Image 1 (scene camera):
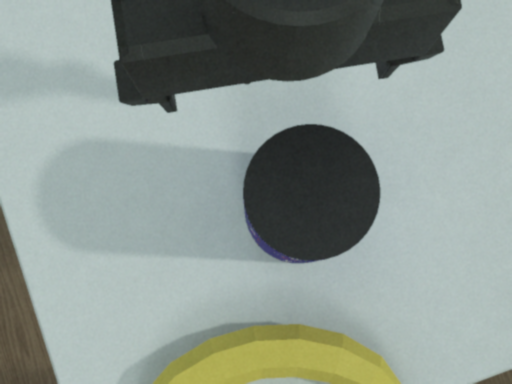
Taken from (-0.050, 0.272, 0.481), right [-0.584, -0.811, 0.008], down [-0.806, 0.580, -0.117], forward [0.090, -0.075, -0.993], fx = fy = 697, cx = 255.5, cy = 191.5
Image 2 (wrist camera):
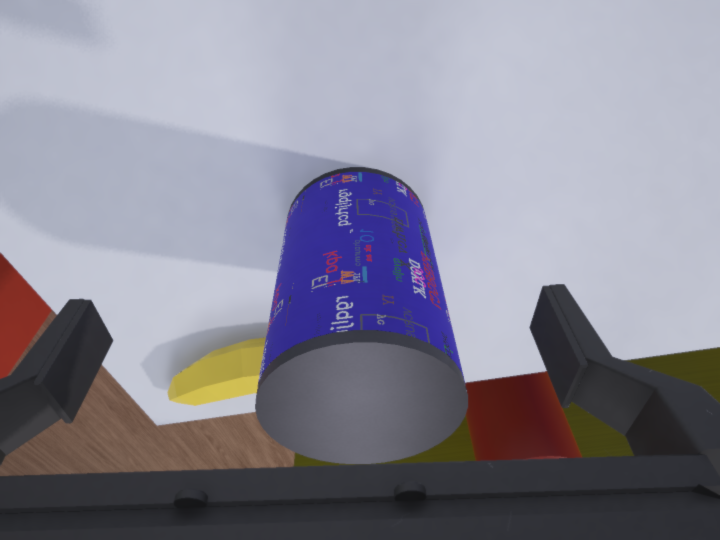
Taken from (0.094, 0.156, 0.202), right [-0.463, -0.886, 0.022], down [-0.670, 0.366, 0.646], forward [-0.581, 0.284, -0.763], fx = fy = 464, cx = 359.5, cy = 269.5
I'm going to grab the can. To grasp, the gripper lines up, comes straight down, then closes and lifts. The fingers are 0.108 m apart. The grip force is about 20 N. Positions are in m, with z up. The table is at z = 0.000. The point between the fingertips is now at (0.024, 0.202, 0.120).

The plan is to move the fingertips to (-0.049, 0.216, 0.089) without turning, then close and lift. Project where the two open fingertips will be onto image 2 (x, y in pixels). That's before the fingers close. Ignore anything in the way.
(252, 386) and (521, 378)

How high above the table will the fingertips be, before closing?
0.089 m

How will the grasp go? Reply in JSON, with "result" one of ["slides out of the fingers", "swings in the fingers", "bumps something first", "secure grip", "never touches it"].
{"result": "secure grip"}

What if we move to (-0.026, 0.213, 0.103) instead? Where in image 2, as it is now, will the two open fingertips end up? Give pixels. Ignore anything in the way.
(213, 382) and (524, 373)

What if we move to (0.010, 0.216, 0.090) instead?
(145, 293) and (476, 283)
